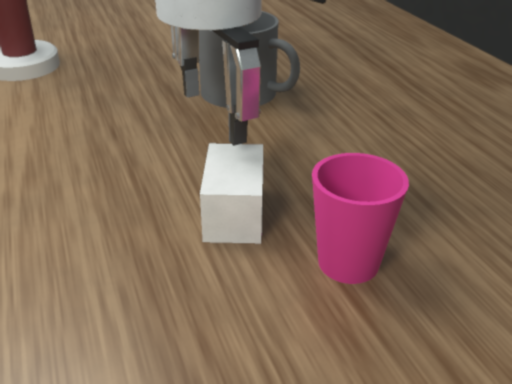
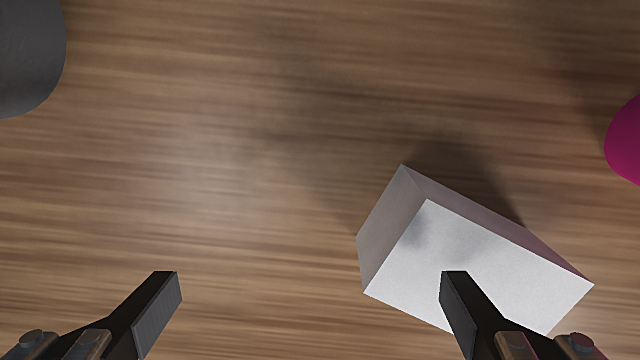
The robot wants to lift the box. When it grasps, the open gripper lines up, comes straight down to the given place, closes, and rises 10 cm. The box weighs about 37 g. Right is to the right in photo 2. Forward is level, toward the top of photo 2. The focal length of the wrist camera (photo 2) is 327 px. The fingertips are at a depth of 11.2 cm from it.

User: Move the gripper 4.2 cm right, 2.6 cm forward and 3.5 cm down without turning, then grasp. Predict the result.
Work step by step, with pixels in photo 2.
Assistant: Open fingertips: [306, 181] and [523, 179]
Their height above the table: 2.2 cm
Way in: clear.
The fingers overlap it by 2.3 cm from their tips.
They meet a corner or a slope.
That's too steep for friction to hold.
Answer: It slips out as the fingers close.

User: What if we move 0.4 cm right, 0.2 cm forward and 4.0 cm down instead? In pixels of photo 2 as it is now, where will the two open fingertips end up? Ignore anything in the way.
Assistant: [226, 227] and [421, 225]

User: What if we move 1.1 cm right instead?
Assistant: [212, 286] and [473, 286]

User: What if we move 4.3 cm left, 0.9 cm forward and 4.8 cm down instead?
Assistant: [132, 205] and [316, 203]

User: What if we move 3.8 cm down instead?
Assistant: [216, 233] and [413, 232]

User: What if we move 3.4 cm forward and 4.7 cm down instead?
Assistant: [215, 156] and [415, 152]

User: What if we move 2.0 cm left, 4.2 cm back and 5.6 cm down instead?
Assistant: [198, 285] and [360, 285]

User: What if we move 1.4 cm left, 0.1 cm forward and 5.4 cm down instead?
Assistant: [199, 215] and [377, 214]
